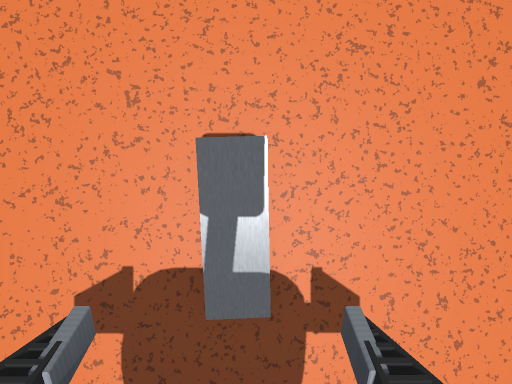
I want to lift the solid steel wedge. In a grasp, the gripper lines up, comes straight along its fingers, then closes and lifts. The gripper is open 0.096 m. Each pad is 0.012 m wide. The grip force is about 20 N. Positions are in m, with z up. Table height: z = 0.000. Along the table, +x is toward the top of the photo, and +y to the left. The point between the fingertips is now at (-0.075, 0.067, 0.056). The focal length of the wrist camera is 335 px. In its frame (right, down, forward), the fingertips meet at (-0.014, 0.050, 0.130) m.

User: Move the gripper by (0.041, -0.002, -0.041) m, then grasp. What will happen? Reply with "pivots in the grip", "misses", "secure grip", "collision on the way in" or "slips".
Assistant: secure grip
